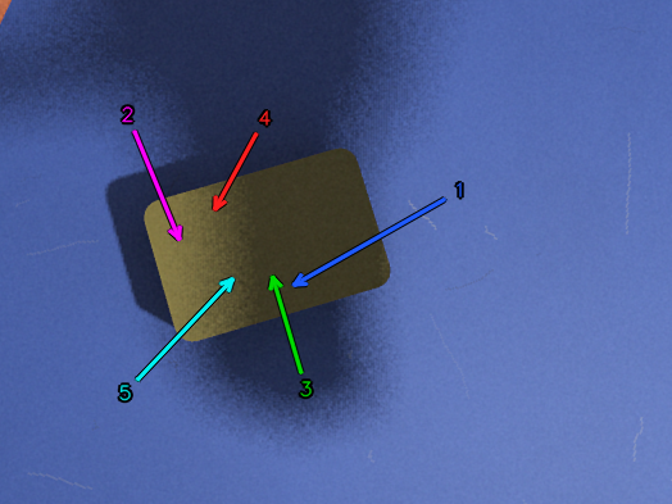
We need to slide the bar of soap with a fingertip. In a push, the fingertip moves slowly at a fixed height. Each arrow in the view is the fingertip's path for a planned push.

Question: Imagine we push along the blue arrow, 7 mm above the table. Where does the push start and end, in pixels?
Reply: From (444, 199) to (294, 284)

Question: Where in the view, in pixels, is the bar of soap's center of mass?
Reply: (263, 243)

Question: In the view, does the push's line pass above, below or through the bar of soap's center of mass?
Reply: Below it

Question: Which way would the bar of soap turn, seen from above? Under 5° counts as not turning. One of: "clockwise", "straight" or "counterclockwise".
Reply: clockwise
